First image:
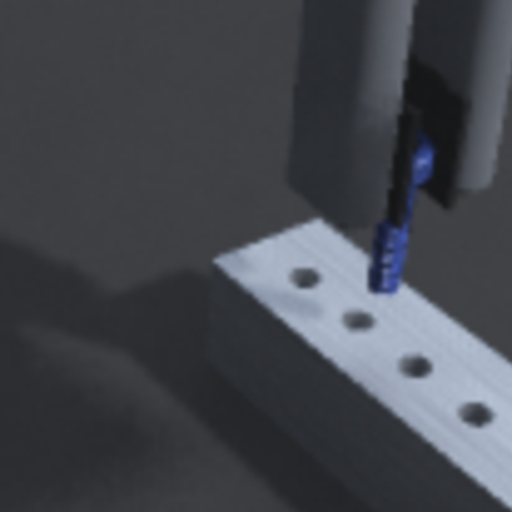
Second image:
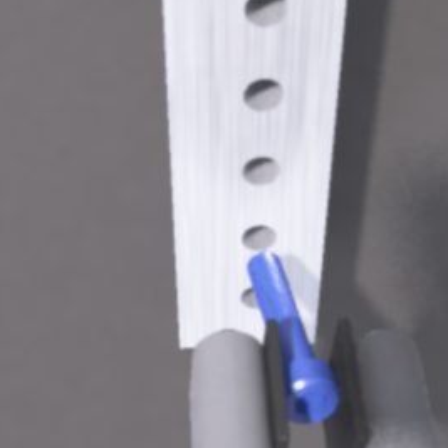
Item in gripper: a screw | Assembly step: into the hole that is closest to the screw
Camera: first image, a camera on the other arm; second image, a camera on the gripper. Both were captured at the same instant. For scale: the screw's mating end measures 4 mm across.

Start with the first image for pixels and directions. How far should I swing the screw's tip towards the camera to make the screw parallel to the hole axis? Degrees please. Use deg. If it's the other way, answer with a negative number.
11

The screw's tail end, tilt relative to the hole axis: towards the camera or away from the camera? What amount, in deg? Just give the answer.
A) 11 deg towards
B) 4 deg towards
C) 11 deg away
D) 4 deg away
A

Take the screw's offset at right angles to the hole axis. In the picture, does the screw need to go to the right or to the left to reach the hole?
It needs to go to the left.

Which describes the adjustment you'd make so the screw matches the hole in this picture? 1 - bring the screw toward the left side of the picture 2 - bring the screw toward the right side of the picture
1

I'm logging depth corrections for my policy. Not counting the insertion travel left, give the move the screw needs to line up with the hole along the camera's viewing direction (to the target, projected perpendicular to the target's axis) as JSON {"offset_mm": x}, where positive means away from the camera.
{"offset_mm": 2.2}

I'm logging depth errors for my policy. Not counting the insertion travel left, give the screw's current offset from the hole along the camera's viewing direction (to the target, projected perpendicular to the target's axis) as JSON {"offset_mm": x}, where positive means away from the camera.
{"offset_mm": -2.2}
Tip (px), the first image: [382, 285]
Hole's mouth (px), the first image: [358, 320]
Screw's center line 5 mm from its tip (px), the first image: [387, 257]
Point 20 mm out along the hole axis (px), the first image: [375, 185]
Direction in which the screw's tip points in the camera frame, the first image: [-0.11, 0.75, 0.65]
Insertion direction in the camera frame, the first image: [-0.11, 0.87, 0.49]
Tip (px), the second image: [263, 264]
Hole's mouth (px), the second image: [259, 238]
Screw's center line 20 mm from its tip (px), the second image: [303, 382]
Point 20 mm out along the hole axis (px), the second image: [271, 368]
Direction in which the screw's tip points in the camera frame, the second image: [-0.12, -0.65, 0.75]
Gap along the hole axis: 7.5 mm
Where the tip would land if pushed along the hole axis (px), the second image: [258, 218]
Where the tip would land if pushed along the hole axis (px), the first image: [375, 334]

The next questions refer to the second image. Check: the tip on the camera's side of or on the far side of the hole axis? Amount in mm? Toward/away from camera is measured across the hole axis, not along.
Camera's side, 3.2 mm

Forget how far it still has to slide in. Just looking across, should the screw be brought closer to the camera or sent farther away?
farther away
